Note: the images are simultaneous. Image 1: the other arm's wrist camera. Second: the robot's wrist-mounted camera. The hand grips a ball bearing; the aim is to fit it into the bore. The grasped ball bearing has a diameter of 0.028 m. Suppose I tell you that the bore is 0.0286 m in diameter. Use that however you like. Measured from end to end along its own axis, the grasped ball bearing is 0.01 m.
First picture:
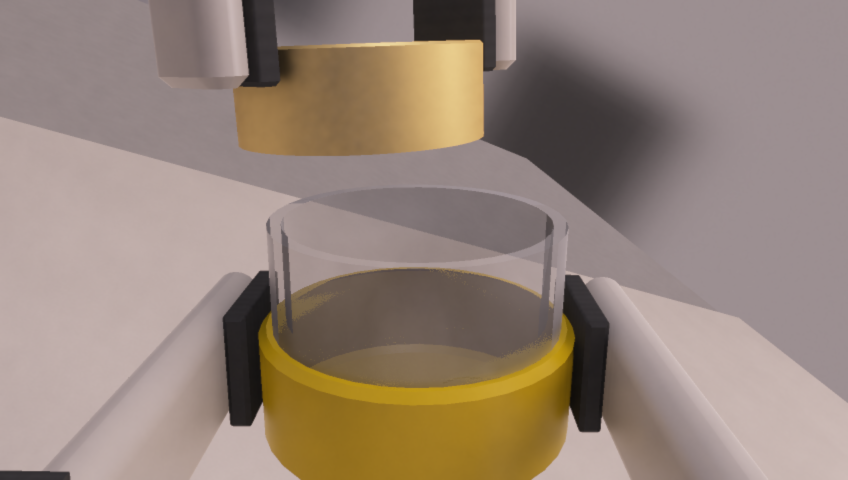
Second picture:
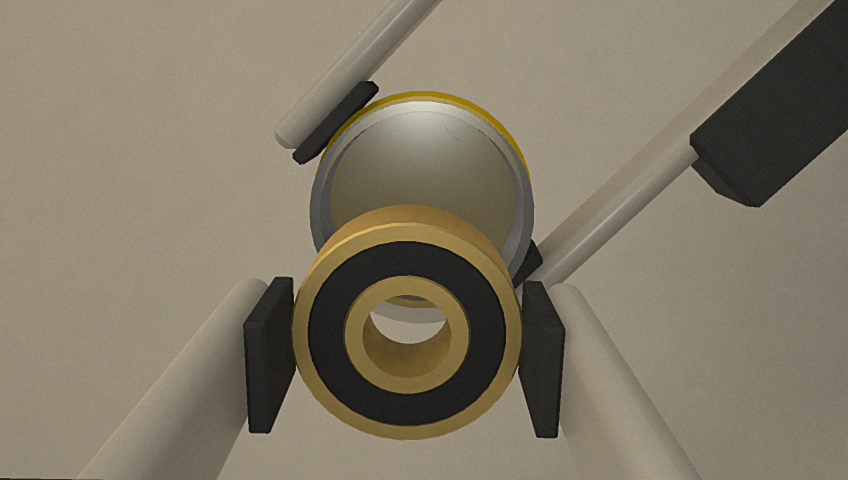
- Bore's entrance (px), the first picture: (417, 218)
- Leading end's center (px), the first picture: (362, 137)
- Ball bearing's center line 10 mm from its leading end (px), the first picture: (357, 48)
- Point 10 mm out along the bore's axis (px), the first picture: (418, 123)
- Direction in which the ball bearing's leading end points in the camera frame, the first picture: [0.03, 0.96, 0.26]
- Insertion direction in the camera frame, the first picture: [-0.01, 0.95, 0.30]
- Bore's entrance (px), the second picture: (421, 215)
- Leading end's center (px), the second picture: (408, 306)
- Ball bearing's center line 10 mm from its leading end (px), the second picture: (407, 335)
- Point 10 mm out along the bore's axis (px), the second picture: (420, 229)
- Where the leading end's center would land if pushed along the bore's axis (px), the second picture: (410, 292)
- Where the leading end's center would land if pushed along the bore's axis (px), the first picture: (363, 196)
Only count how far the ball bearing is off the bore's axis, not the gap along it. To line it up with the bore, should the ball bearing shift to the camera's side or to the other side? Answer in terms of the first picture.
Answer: the camera's side
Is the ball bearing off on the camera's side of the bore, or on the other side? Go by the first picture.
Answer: the other side
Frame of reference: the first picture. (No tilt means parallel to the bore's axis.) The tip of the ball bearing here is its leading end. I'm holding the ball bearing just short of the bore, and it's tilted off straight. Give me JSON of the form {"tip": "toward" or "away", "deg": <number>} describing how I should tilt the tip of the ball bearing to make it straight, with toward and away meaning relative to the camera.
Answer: {"tip": "away", "deg": 2}
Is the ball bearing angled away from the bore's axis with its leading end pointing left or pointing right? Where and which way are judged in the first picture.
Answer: Right
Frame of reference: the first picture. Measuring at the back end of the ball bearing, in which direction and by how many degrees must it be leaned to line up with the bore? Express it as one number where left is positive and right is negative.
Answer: -2°
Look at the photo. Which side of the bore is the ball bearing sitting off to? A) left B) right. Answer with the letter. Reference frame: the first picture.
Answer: A
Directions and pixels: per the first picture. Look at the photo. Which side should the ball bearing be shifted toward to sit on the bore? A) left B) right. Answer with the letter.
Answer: B
